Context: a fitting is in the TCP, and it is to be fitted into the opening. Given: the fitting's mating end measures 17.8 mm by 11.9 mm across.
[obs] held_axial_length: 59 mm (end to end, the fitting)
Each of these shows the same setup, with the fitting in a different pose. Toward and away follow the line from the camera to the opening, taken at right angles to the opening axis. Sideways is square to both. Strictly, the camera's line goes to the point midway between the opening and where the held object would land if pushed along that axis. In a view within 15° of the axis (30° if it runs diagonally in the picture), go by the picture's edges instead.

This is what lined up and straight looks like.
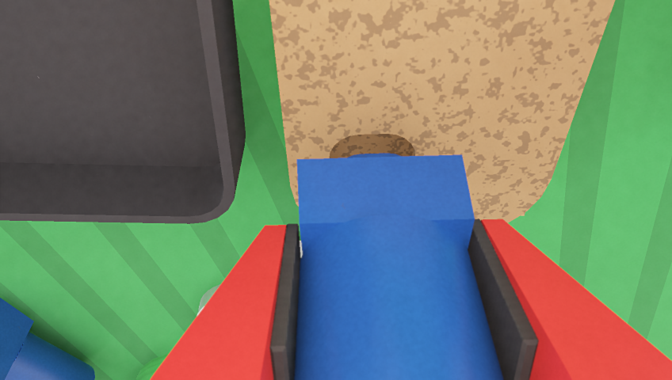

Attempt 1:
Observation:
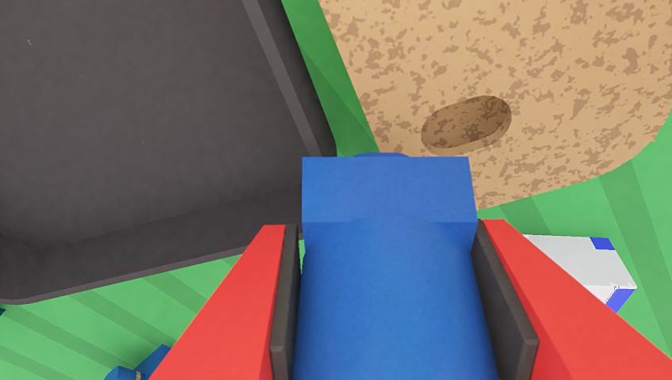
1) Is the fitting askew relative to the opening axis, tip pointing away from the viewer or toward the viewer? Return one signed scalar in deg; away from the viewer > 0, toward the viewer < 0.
0

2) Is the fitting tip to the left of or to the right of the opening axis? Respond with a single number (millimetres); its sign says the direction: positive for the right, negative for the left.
-20.9

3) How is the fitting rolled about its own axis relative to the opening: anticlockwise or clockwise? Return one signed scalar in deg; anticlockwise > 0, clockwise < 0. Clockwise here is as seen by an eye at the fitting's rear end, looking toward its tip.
-20

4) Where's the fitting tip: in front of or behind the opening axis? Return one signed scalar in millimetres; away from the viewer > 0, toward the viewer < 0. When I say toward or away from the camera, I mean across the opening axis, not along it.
1.9

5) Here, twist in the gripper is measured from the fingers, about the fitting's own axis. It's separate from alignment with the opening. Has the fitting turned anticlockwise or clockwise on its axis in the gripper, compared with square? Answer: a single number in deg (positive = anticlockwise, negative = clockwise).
0

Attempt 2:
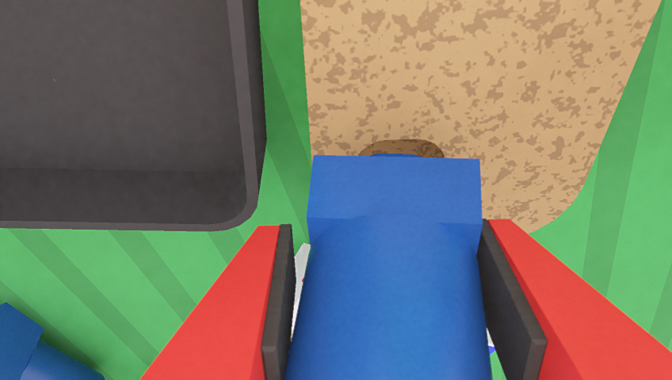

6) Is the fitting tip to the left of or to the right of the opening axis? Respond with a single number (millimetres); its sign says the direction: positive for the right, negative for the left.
-1.4

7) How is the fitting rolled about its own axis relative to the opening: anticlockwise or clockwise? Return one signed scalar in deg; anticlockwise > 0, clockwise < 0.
2

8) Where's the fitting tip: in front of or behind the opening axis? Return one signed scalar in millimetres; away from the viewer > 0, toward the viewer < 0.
1.2

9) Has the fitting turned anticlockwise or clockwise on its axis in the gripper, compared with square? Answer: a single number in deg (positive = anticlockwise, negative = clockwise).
2

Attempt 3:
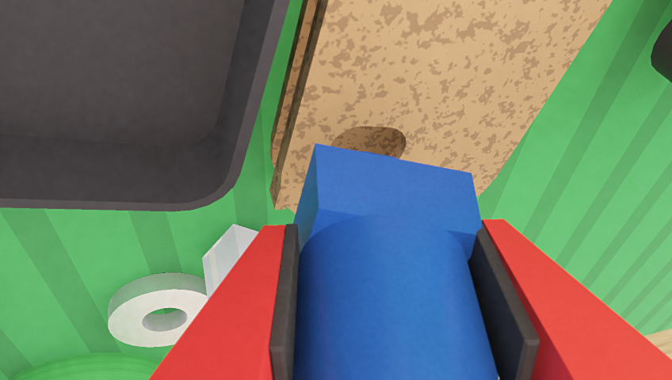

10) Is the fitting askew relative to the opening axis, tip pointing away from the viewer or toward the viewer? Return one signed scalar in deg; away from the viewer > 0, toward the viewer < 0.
10

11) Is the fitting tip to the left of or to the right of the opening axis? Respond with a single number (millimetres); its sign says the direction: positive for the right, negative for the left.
-1.3

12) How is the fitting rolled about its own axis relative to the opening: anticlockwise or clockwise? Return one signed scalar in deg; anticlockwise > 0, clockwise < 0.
2

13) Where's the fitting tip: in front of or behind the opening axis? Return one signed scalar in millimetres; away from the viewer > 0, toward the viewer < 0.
-1.9

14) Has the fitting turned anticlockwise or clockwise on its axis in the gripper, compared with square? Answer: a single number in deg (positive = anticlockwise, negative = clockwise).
-15

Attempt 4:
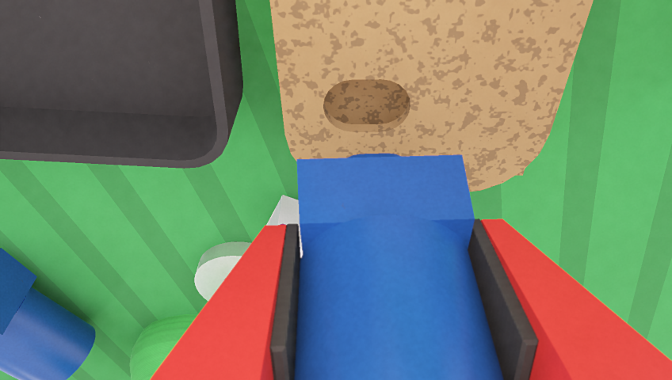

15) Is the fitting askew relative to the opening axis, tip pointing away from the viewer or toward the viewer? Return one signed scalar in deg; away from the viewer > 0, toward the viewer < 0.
0

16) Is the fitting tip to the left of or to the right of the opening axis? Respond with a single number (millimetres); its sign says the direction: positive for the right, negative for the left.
1.1

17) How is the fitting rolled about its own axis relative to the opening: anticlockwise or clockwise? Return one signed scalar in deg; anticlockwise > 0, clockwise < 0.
0

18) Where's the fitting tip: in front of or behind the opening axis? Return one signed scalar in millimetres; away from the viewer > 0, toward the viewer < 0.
9.6

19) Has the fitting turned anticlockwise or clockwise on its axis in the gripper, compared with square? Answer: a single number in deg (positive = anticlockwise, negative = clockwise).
0
